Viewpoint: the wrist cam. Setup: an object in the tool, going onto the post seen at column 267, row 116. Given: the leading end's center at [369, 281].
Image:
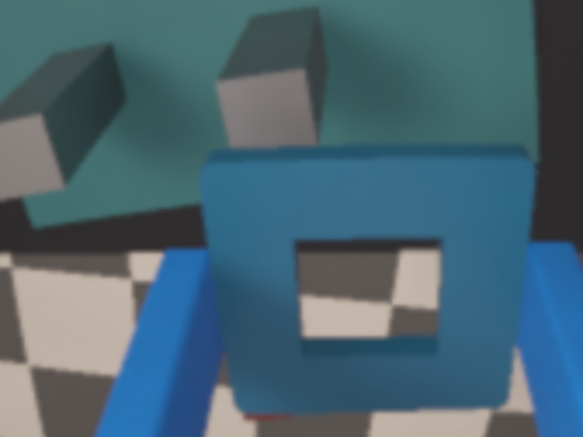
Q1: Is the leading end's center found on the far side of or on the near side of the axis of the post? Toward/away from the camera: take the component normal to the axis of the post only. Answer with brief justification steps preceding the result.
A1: Leading end at [369, 281], post at [267, 116]
Gap along the axis ≈ 37.4 mm
Pushed straight on, it lands at [367, 186]
Its miss has a component of 58.3 px to the far side
Scale that way ≈ 4.23 px/mm
Offset = 58.3 / 4.23 = 13.8 mm
So: Far side

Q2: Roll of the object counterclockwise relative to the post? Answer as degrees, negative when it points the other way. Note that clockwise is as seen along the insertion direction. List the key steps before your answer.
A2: Across its leading end, its midline runs from [221, 283] to [516, 278]
Matched to the post, that would run from [224, 297] to [517, 264]
So it's rolled about 6° clockwise
So: -6
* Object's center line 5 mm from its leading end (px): [369, 297]
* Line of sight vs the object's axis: 34°
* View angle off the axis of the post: 23°
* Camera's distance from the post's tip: 16.5 cm
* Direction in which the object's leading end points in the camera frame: [-0.02, -0.56, 0.83]
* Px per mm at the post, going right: 4.7
